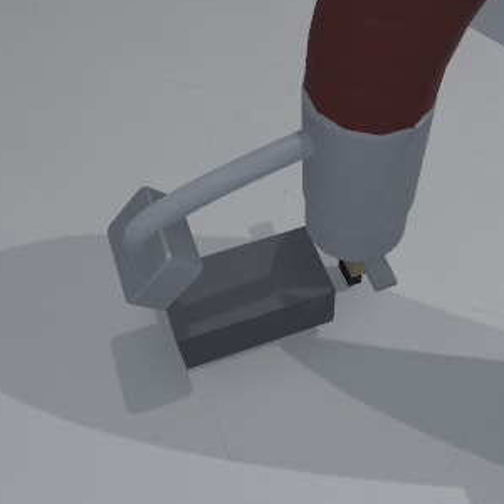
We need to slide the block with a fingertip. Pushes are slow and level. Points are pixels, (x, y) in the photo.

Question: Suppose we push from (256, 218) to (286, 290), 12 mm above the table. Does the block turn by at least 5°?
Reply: Yes.
